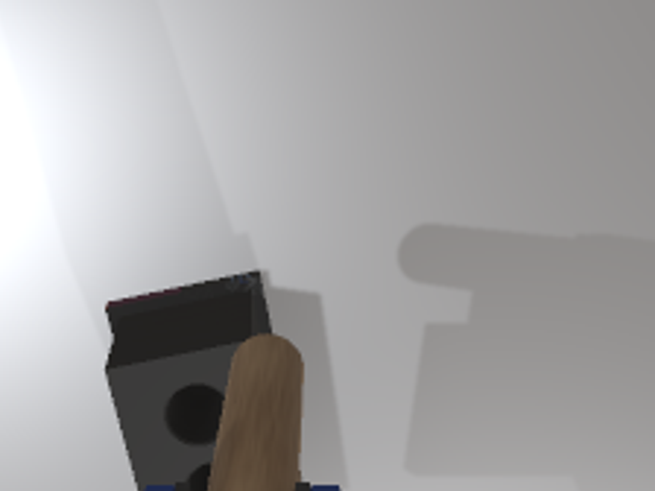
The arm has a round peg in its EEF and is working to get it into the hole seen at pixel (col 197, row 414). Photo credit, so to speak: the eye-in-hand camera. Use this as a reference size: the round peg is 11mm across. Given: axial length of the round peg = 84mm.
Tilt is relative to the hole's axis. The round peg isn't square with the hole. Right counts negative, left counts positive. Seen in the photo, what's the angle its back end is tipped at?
3°
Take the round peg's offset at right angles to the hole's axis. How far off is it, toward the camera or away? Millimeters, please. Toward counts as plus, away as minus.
+25 mm
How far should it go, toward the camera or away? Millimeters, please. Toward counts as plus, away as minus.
-25 mm
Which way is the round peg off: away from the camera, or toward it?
toward
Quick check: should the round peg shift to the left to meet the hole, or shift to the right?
It should shift to the left.
